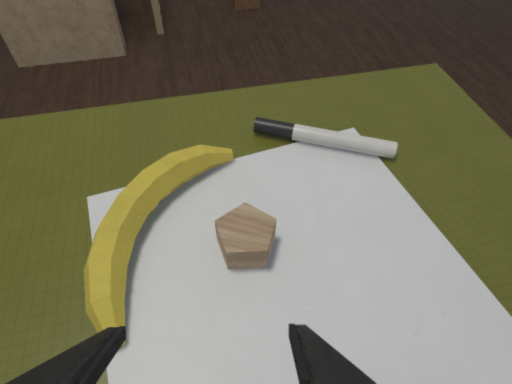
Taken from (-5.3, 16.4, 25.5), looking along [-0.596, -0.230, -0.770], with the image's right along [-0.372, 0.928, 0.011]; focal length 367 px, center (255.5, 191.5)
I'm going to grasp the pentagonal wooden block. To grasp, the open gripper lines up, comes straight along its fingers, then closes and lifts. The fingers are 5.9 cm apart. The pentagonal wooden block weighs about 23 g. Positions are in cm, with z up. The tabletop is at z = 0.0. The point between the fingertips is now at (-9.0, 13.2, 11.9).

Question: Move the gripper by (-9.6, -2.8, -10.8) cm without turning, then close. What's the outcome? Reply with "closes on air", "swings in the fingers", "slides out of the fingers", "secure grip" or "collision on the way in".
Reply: secure grip

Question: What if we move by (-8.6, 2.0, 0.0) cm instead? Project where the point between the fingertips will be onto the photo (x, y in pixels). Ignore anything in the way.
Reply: (322, 182)

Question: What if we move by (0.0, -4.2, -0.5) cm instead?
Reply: (115, 296)

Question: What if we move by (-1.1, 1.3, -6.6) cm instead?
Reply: (252, 365)
